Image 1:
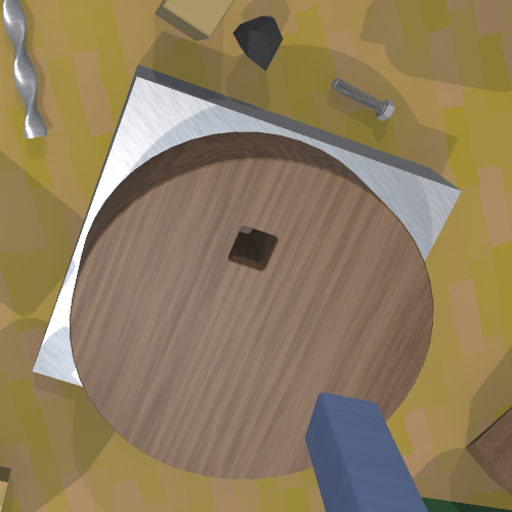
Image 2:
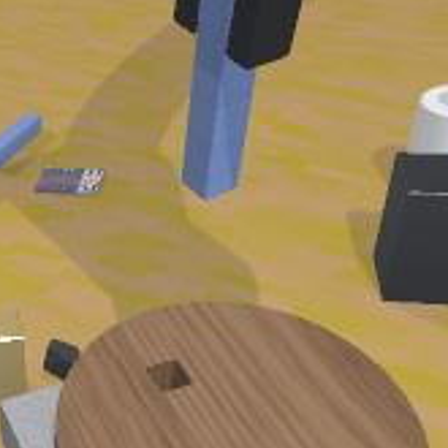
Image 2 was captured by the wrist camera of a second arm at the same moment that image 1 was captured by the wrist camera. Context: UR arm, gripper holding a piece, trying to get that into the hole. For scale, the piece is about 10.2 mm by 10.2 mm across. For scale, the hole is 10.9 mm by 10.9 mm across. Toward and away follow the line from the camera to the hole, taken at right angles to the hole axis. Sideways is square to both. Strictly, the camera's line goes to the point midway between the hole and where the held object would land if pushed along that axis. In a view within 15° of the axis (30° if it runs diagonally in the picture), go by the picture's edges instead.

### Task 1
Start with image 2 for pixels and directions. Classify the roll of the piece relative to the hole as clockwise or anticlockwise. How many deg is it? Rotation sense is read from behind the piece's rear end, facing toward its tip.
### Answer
Anticlockwise, 8.6 degrees
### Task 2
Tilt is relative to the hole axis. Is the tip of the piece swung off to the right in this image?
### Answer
Yes.
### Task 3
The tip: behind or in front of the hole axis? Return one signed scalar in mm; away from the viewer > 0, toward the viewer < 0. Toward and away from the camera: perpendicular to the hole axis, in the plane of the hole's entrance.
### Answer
3.3
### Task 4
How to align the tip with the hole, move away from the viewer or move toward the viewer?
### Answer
Toward
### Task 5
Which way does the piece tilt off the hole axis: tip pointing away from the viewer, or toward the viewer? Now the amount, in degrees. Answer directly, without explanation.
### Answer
Away, 1.4 degrees
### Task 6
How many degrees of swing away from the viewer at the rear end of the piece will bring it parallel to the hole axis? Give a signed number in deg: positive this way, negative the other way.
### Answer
1.4
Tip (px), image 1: [341, 422]
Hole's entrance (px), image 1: [253, 248]
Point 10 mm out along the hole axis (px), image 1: [259, 265]
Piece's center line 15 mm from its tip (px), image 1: [367, 493]
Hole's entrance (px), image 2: [168, 374]
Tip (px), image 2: [208, 183]
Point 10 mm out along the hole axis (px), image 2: [172, 352]
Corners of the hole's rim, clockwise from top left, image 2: [144, 367], [176, 357], [193, 382], [160, 392]
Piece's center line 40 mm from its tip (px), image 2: [229, 32]
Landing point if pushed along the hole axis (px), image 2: [174, 367]
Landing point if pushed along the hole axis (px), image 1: [265, 245]
